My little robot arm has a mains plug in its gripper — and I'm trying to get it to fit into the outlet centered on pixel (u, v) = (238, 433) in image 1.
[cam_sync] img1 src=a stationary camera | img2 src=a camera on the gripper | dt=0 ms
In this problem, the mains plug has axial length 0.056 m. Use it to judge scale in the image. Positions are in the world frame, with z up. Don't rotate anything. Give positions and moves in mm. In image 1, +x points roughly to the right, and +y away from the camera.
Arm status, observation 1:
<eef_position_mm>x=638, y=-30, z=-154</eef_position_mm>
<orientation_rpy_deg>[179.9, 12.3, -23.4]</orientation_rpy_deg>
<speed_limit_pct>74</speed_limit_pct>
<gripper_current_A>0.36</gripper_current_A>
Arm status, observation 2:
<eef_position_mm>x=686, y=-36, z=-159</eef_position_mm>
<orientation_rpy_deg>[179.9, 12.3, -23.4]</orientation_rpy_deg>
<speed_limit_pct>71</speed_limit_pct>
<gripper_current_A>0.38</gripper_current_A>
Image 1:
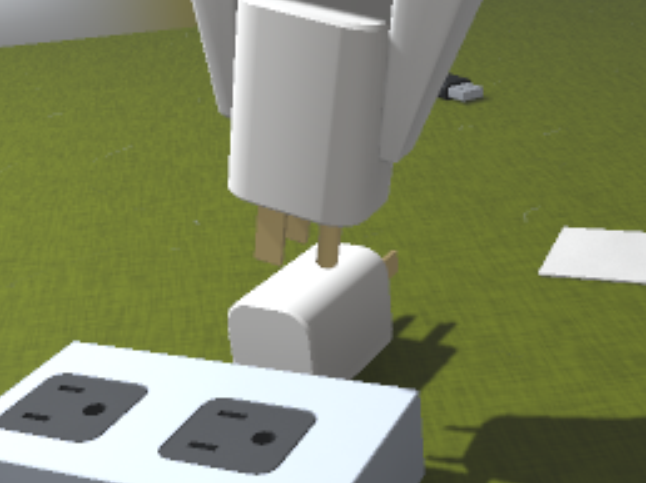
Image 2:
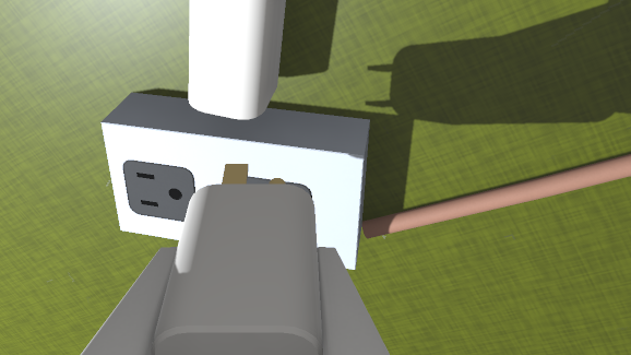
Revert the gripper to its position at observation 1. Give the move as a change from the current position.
x=-48, y=6, z=5
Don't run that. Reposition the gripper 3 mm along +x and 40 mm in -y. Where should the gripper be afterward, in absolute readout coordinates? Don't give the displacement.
x=689, y=-76, z=-159
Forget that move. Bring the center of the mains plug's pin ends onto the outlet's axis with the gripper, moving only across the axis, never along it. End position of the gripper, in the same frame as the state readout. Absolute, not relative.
x=671, y=-65, z=-159
